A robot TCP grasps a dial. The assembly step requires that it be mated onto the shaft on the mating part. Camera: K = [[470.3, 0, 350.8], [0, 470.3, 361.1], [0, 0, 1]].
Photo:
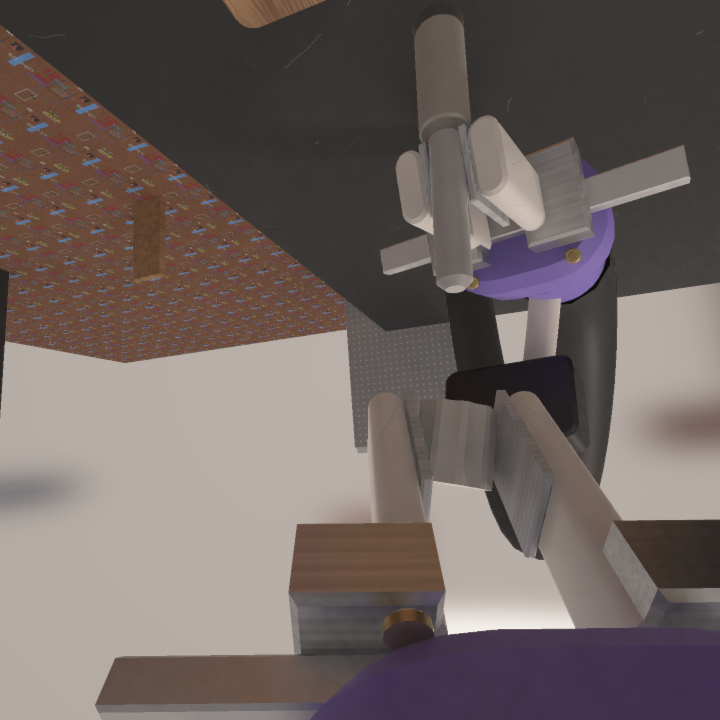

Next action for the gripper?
Tilt the dial's back end 9° right and 3° away from the camera, pivoting on its leading end. Shift the dial 1.2 mm right and 1.6 mm toward the camera. Then guide it straight on.
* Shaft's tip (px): (455, 289)
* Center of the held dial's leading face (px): (457, 407)
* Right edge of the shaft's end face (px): (465, 288)
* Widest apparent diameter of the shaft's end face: 20 px
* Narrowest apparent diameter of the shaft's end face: 7 px
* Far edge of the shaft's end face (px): (455, 292)
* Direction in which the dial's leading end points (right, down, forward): [0.16, -0.96, 0.24]
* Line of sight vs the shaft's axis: 69°
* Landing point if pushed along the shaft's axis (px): (450, 292)
